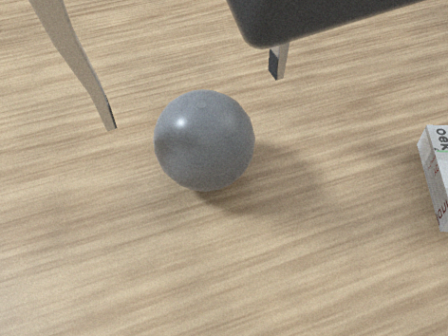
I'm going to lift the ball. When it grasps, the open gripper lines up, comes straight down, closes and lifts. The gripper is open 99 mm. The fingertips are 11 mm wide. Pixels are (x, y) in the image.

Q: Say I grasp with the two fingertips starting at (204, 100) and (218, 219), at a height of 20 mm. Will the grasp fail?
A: No
